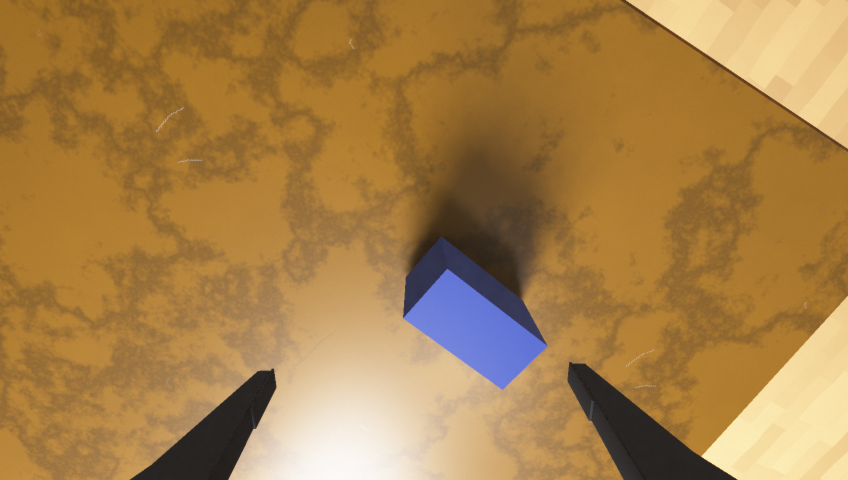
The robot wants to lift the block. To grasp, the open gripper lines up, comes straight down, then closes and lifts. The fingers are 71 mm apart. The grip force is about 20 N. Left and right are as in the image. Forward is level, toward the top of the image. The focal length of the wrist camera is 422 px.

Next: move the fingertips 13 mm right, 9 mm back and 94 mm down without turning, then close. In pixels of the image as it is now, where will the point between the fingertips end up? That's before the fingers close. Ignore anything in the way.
[448, 268]

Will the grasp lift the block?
No

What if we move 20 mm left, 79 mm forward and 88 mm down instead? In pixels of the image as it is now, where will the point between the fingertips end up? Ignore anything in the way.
[366, 59]

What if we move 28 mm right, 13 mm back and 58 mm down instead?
[493, 313]

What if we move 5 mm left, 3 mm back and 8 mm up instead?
[401, 410]

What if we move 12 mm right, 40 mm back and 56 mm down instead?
[451, 375]

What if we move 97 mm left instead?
[17, 378]

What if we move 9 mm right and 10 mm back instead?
[460, 407]

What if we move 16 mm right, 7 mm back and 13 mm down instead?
[480, 366]

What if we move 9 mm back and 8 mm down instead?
[422, 385]
